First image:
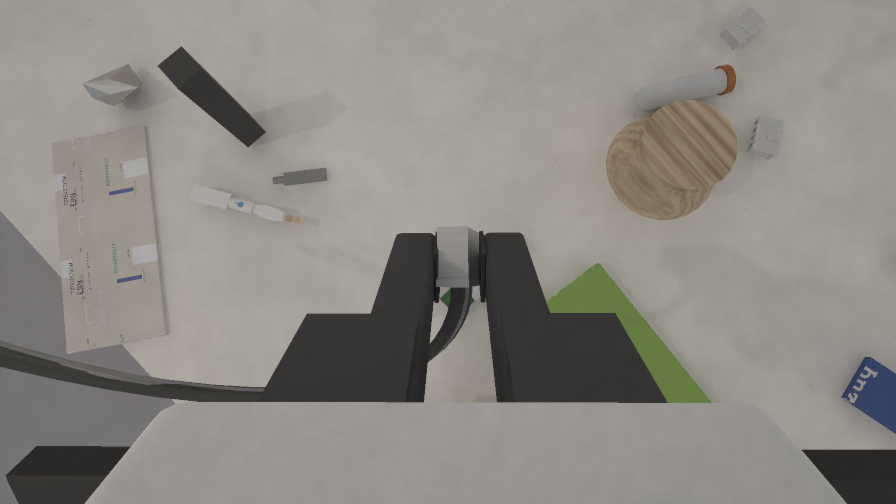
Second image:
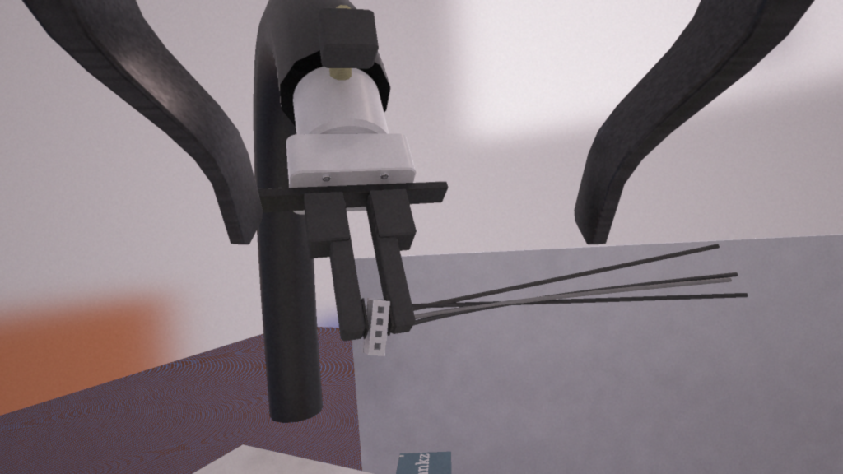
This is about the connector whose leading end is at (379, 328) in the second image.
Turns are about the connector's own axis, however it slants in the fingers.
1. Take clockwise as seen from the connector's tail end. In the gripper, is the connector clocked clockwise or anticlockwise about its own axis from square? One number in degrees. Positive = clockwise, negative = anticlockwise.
-11
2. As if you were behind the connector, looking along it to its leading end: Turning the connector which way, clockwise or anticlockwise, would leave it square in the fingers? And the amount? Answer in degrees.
Clockwise, 11 degrees
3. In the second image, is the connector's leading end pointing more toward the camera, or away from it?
Toward
